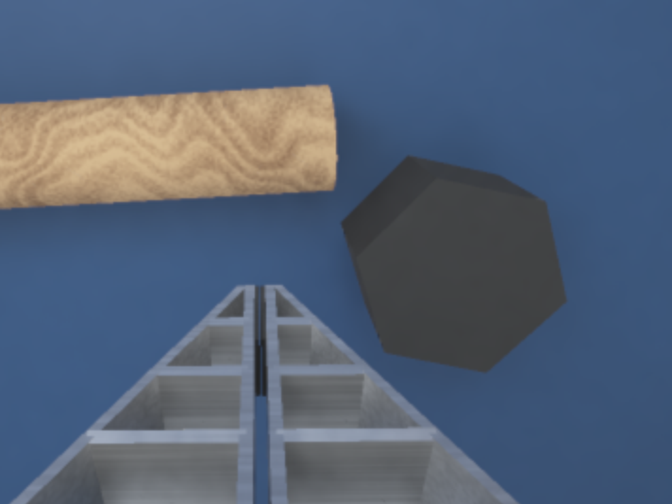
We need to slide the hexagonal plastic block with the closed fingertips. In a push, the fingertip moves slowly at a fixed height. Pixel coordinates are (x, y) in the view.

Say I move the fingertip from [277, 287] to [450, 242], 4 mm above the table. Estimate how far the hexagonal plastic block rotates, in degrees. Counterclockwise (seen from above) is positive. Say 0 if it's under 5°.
0
